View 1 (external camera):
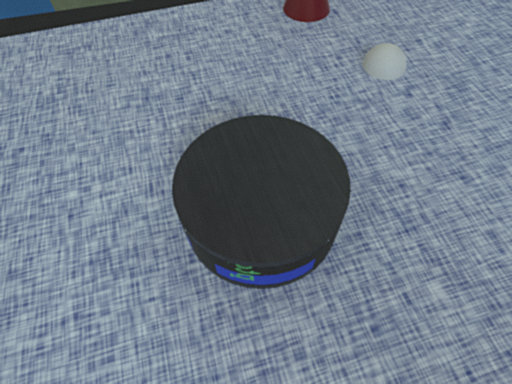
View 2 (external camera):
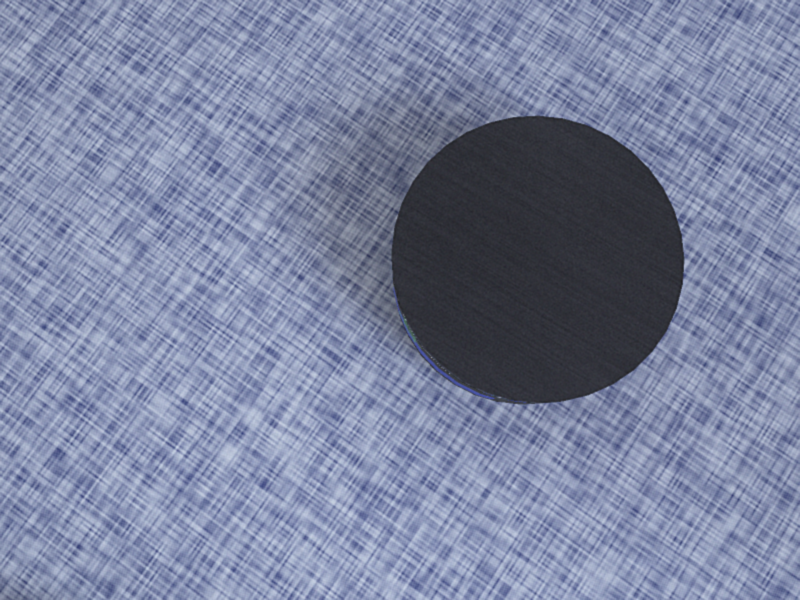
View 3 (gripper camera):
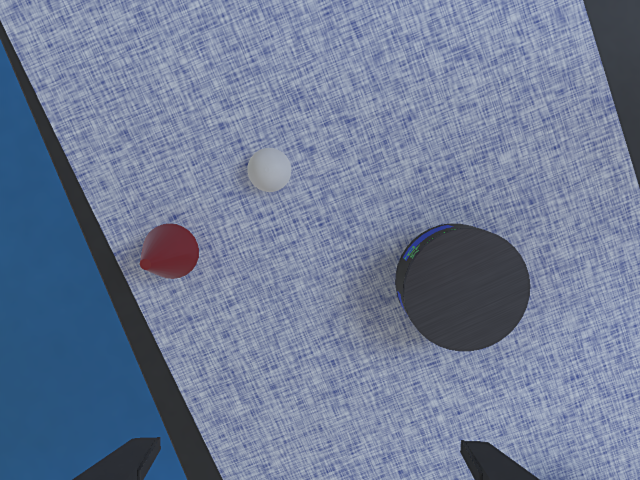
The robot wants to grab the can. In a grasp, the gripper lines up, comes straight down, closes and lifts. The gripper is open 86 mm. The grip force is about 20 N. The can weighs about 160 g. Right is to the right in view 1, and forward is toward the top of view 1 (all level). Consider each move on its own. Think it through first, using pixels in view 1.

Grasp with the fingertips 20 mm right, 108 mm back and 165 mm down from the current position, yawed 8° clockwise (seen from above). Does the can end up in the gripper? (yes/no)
Open fingertips: [307, 269] and [336, 116]
Their height above the table: 39 mm
Way in: clear.
Between the pads: nothing. They close 4 mm short of it.
Answer: no

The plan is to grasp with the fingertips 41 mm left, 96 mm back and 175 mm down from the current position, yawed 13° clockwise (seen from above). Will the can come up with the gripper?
Open fingertips: [159, 250] and [230, 117]
Their height above the table: 28 mm
Way in: clear.
The fingers overlap it by 7 mm from their tips.
They meet a corner or a slope.
That's too steep for friction to hold.
Answer: No.
